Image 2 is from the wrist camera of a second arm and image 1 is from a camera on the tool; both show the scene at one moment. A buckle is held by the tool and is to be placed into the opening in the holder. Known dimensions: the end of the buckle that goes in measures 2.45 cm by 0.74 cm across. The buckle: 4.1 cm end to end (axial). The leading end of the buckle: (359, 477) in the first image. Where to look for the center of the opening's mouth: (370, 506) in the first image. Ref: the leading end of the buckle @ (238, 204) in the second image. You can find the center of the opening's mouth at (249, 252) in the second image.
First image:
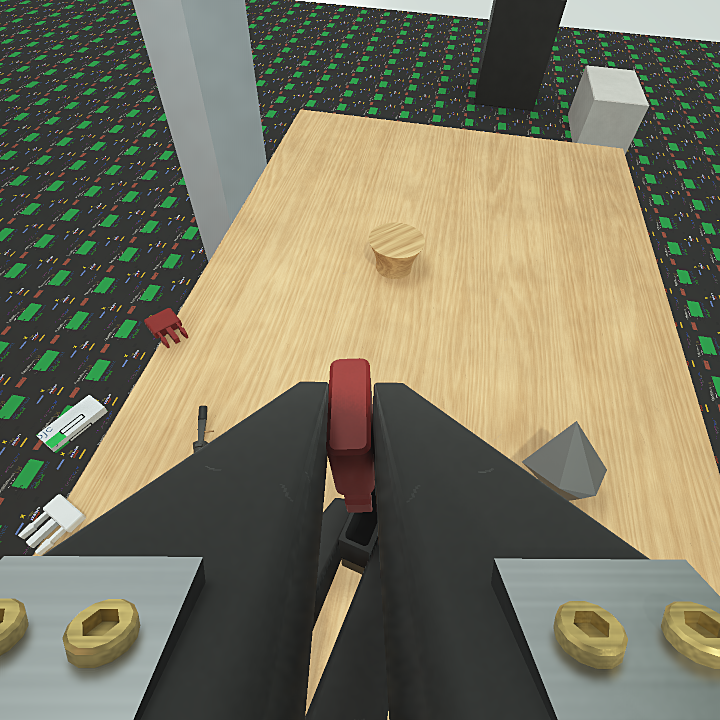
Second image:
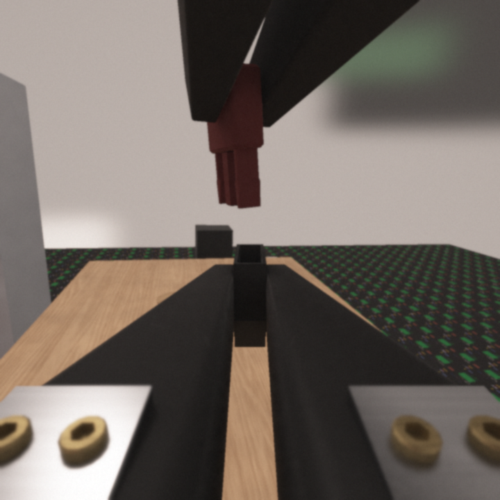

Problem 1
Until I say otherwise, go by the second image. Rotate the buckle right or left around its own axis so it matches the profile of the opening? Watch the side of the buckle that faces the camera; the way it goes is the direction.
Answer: left

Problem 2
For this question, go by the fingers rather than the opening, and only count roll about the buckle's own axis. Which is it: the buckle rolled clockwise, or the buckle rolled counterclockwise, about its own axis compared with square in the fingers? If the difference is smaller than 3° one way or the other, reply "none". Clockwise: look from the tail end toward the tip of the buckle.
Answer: none

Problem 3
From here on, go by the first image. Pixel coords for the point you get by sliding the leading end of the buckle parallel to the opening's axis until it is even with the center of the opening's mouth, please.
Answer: (360, 499)

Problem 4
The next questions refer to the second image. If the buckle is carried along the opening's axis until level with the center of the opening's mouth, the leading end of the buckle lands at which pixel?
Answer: (238, 252)

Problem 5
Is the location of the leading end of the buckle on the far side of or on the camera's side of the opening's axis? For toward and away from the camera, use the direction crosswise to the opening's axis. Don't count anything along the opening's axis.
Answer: far side

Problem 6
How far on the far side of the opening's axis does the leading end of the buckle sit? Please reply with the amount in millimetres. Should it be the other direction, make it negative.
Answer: +1.0

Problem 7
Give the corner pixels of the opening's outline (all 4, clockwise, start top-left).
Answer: (239, 244), (260, 244), (262, 262), (237, 262)

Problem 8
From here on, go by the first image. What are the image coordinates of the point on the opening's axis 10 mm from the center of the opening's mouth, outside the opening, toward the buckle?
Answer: (370, 494)

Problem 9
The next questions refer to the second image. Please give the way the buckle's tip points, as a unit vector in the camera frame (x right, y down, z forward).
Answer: [0.06, 0.97, 0.25]

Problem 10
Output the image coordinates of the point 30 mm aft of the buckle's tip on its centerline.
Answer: (231, 113)

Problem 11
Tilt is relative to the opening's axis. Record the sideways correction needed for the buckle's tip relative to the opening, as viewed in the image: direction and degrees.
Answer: Left, 3°

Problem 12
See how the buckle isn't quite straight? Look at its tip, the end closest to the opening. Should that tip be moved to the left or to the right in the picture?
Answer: Left

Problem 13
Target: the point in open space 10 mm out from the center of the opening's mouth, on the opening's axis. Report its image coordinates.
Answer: (249, 225)

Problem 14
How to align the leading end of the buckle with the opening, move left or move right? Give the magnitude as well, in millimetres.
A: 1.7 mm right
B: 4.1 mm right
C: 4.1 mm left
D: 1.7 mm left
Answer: B

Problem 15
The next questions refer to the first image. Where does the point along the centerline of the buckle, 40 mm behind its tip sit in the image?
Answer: (349, 403)

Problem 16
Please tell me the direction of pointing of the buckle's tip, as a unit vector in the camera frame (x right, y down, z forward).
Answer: [0.06, 0.64, 0.76]

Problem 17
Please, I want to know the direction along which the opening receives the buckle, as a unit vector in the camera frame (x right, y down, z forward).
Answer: [0.01, 0.63, 0.78]
